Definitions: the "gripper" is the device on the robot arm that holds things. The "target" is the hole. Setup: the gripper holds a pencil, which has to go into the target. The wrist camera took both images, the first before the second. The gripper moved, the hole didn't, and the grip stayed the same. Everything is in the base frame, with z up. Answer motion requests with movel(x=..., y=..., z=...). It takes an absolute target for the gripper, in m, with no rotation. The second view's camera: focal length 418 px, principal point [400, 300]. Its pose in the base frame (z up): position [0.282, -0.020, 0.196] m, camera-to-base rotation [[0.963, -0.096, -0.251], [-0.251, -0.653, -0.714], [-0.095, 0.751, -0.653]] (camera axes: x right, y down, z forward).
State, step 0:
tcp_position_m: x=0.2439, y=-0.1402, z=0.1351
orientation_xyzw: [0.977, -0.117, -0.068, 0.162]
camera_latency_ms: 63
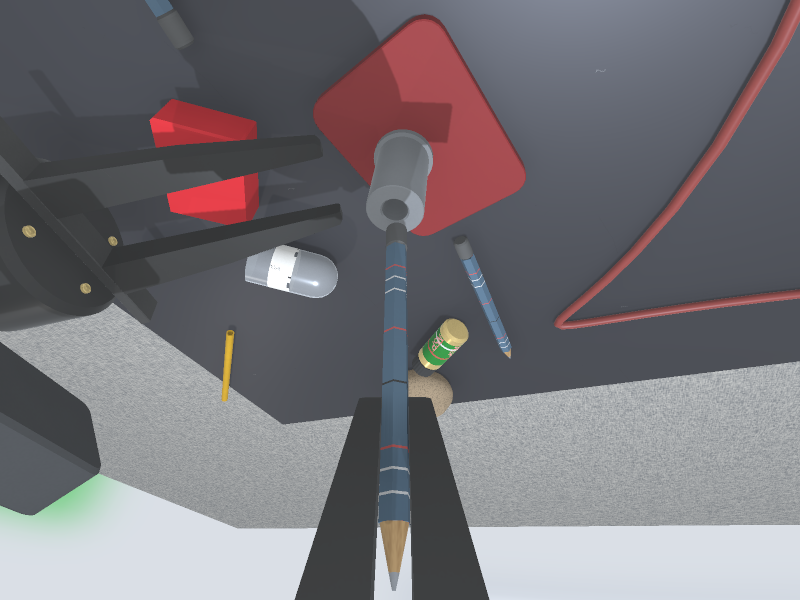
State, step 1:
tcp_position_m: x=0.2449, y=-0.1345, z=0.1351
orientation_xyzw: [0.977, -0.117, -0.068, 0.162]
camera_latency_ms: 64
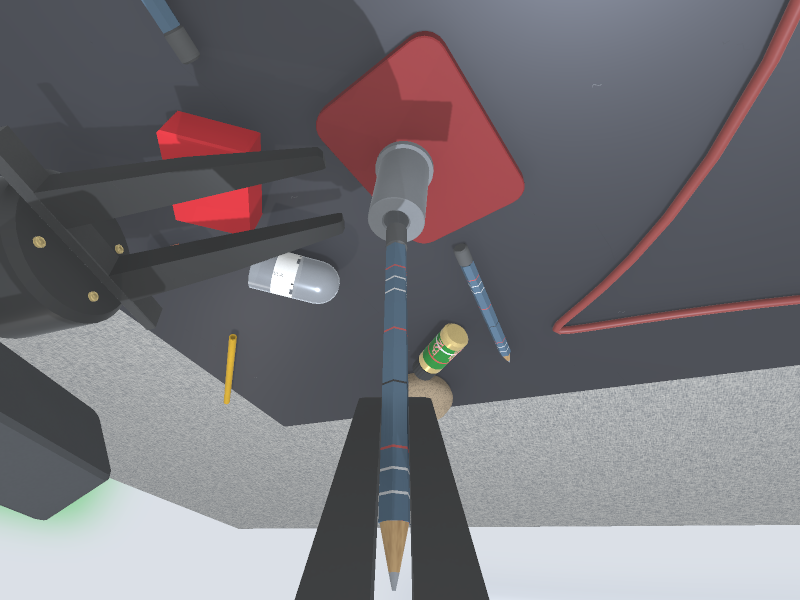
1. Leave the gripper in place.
movel(x=0.2449, y=-0.1345, z=0.1351)

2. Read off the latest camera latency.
64 ms

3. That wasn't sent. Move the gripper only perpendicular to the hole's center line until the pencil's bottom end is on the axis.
movel(x=0.2446, y=-0.1334, z=0.1351)
